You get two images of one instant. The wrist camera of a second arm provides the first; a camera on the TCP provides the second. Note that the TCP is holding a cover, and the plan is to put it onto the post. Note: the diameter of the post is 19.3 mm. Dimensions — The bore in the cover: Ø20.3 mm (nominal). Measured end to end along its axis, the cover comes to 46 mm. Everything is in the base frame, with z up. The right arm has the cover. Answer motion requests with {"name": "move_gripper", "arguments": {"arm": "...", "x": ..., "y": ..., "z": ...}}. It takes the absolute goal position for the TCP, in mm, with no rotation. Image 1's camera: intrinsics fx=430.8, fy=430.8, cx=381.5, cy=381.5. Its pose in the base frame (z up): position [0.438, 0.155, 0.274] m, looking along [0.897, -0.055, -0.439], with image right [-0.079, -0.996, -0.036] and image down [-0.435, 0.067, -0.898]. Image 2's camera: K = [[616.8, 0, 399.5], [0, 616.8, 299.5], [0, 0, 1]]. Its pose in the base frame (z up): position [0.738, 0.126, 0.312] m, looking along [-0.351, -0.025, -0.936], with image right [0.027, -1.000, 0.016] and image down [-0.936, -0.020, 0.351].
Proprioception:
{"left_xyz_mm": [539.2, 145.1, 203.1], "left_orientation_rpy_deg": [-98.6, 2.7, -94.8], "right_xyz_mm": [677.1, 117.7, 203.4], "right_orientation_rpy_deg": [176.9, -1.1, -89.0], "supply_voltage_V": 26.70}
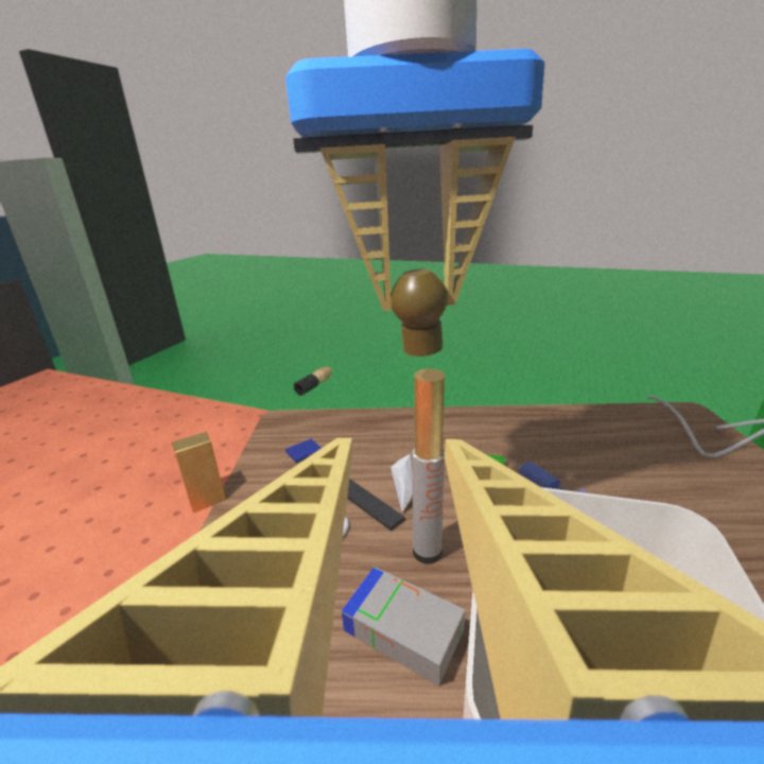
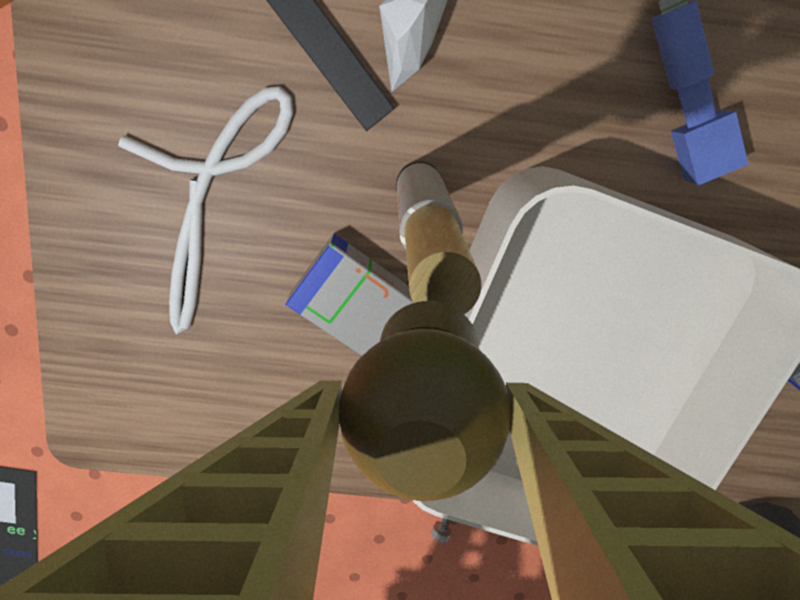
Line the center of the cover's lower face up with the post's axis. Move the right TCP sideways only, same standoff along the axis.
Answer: {"name": "move_gripper", "arguments": {"arm": "right", "x": 684.8, "y": 112.3, "z": 203.4}}
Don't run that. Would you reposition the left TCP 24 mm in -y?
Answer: {"name": "move_gripper", "arguments": {"arm": "left", "x": 539.2, "y": 121.1, "z": 203.1}}
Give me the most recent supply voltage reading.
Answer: 26.70 V
